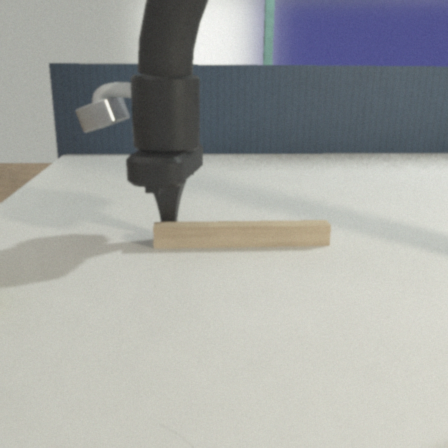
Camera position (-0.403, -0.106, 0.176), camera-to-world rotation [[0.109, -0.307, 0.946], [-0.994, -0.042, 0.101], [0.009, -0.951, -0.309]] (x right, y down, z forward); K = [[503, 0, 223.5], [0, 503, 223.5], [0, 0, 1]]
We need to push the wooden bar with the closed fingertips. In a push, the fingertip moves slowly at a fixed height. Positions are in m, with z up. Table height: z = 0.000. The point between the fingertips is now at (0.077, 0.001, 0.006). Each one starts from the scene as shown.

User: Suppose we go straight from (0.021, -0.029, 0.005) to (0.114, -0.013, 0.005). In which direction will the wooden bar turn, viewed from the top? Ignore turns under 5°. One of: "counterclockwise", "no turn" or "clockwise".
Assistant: clockwise

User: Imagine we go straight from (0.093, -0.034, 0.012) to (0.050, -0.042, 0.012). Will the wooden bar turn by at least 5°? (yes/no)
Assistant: yes

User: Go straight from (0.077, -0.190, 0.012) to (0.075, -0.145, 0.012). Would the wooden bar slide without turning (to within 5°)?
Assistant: Yes.

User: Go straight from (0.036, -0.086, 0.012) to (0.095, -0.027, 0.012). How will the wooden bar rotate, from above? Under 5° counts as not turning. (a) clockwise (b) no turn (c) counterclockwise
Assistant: a

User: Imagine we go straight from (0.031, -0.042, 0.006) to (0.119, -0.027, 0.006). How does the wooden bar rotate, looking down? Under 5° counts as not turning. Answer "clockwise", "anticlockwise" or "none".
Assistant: clockwise
